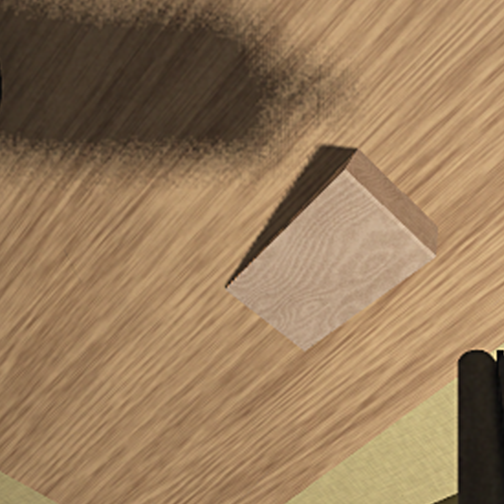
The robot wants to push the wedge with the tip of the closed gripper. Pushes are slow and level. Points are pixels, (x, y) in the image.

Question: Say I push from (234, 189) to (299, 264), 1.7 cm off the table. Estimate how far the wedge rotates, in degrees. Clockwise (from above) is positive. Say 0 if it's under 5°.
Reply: -27
